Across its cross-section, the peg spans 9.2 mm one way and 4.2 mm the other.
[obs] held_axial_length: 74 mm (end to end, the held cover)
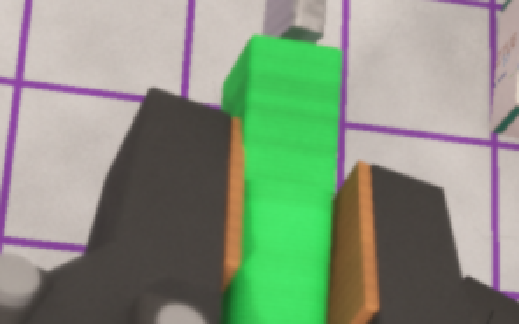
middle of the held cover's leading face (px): (280, 66)
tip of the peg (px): (291, 44)
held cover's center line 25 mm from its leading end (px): (266, 280)
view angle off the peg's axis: 64 deg
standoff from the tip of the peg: 2.6 mm
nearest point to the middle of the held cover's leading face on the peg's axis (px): (290, 64)
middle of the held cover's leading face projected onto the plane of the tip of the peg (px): (282, 45)

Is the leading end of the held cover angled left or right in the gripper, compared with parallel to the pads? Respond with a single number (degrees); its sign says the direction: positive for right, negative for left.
-9

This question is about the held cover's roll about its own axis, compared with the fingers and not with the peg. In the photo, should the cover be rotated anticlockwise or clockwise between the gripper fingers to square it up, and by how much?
It should be rotated 6° clockwise between the fingers.

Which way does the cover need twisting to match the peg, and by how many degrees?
Clockwise, 11°
